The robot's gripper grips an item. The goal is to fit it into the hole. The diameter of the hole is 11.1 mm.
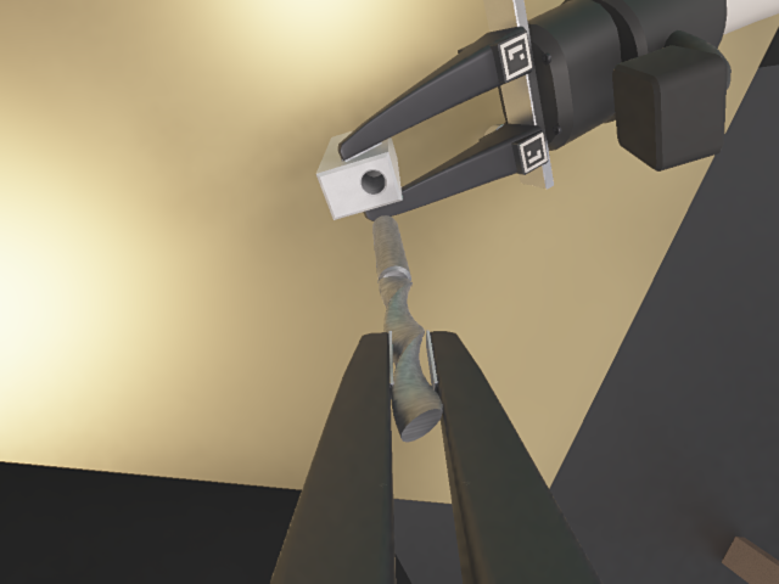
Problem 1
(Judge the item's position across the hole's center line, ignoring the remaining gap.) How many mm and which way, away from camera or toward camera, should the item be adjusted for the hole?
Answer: 11.7 mm toward the camera.
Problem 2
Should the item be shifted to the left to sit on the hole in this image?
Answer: Yes
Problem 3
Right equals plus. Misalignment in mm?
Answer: 5.3 mm
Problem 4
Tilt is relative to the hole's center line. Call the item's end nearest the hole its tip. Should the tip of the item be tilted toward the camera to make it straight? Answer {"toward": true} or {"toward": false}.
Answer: {"toward": true}
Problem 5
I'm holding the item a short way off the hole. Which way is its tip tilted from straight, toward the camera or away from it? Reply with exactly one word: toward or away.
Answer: away
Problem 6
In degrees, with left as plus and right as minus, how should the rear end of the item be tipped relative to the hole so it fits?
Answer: +3°
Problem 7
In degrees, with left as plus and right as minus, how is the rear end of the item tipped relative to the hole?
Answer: -3°
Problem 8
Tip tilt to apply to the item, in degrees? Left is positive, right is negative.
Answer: -3°
